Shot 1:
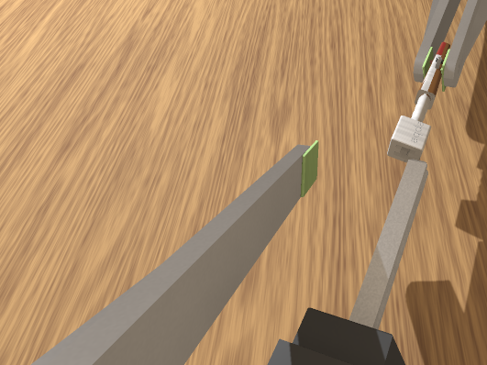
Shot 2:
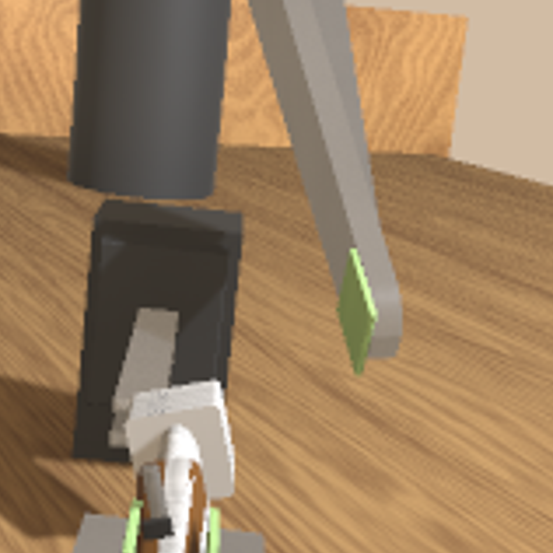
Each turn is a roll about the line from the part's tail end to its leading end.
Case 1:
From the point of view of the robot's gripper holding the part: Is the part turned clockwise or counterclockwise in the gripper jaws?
Counterclockwise
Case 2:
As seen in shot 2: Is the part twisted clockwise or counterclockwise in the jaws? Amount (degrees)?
Counterclockwise, 17 degrees
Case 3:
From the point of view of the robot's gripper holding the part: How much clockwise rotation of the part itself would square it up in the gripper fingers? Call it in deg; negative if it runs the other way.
17
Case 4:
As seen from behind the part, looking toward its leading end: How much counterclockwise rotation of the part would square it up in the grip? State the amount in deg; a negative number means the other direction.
-17
